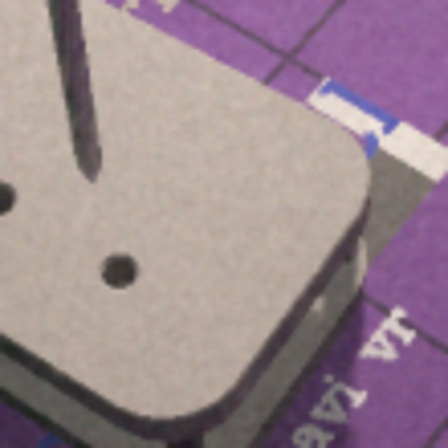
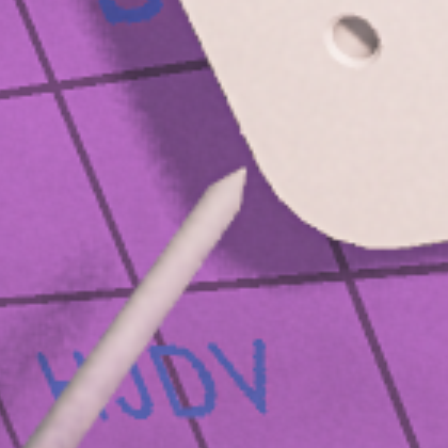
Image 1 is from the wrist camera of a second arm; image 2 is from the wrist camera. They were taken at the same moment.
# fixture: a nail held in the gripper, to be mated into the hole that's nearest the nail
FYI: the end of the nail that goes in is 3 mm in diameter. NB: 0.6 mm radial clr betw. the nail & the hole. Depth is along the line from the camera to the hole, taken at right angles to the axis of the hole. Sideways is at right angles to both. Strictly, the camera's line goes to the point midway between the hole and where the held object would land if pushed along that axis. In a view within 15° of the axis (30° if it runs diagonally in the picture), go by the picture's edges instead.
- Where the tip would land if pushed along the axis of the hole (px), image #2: [343, 44]
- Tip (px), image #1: [92, 182]
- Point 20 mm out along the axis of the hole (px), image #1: [100, 190]
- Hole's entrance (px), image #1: [118, 272]
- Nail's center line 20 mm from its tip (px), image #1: [76, 84]
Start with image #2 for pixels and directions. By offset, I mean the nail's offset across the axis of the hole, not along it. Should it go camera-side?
Yes.
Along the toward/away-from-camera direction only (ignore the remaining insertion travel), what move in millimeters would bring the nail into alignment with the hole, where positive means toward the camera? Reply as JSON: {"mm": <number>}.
{"mm": 0.9}
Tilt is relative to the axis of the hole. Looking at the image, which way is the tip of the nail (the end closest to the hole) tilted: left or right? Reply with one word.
left
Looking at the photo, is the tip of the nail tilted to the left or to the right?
To the left.
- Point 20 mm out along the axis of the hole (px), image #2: [268, 147]
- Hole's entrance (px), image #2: [352, 41]
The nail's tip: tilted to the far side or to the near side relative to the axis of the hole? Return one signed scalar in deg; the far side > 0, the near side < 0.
-1
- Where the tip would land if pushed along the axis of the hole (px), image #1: [115, 278]
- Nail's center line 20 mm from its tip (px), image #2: [145, 310]
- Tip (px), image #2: [243, 170]
